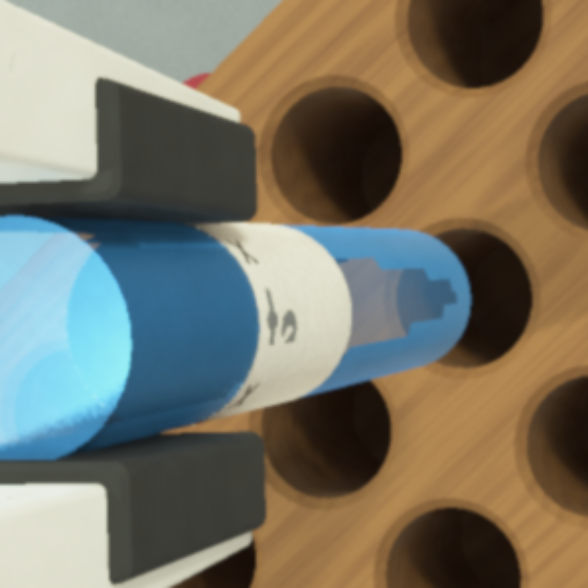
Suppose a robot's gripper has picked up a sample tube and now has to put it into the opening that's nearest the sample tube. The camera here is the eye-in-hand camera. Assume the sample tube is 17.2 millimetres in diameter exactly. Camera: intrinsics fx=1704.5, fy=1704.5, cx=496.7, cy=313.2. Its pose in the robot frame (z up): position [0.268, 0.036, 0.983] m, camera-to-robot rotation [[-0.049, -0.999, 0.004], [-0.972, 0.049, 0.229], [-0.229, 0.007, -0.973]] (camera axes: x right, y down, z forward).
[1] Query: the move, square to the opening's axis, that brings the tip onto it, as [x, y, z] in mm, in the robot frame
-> [0.1, -0.9, 0.0]
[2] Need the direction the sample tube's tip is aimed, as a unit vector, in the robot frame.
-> [0.03, 0.00, -1.00]
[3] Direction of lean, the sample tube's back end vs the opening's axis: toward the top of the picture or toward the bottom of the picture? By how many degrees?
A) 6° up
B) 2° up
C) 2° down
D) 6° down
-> C
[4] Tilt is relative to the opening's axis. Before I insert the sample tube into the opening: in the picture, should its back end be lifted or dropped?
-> Lifted
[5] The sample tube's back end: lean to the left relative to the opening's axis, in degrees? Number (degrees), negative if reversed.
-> 0
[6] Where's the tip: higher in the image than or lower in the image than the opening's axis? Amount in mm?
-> 0 mm
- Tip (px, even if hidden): x=405, y=299
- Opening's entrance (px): x=461, y=298
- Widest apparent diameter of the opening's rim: 141 px
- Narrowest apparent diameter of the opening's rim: 136 px
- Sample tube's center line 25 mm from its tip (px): x=341, y=305
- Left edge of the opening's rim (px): x=393, y=298
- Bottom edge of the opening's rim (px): x=461, y=368
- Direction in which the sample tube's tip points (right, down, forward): [0.23, -0.04, 0.97]
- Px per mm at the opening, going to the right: 7.0
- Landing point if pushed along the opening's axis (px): x=454, y=299
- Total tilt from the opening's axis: 2°
